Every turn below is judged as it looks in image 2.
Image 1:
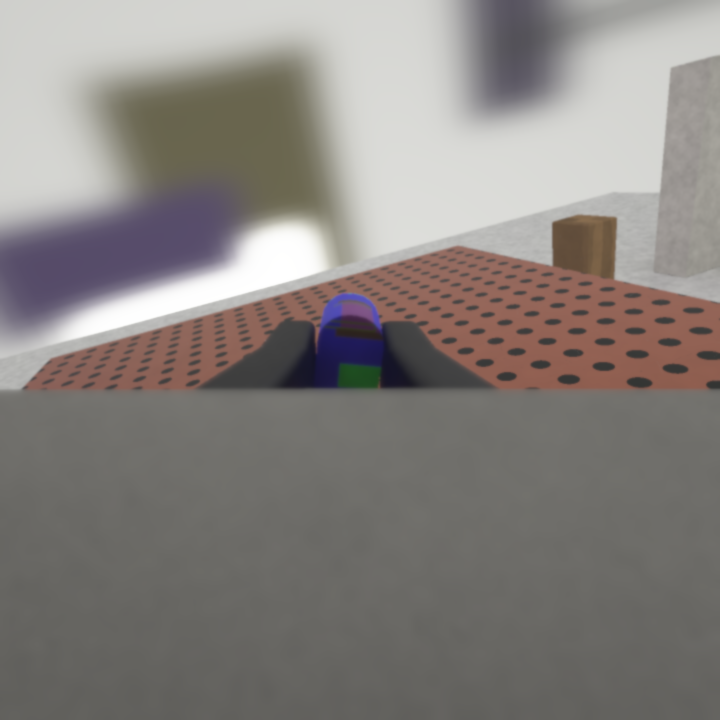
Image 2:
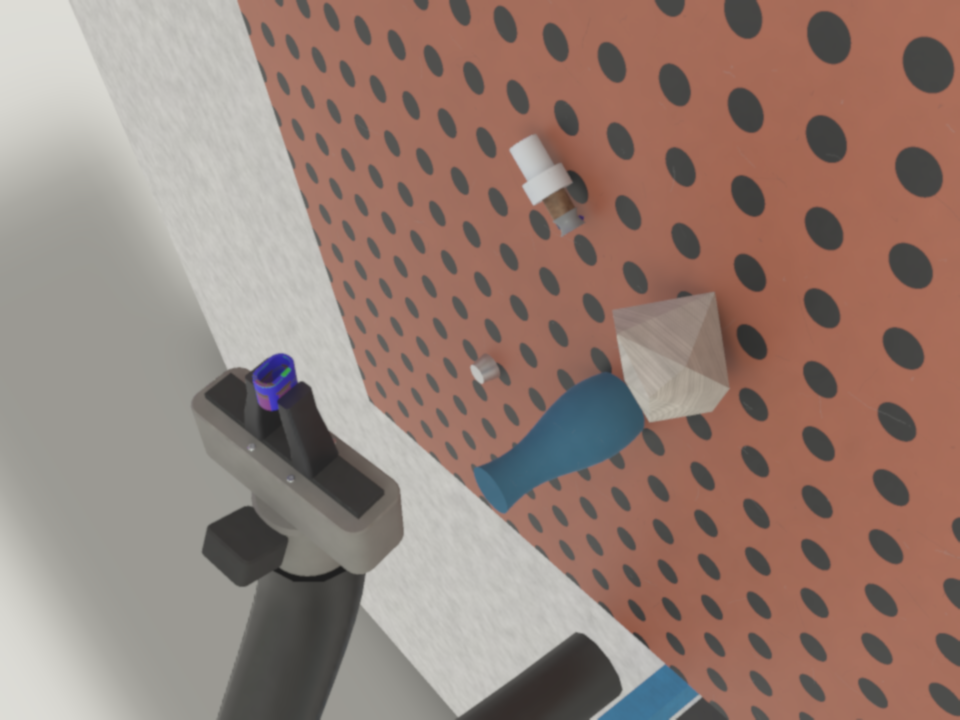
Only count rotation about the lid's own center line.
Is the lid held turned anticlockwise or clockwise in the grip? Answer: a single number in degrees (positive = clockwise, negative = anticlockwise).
-5
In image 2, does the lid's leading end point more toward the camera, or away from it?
toward
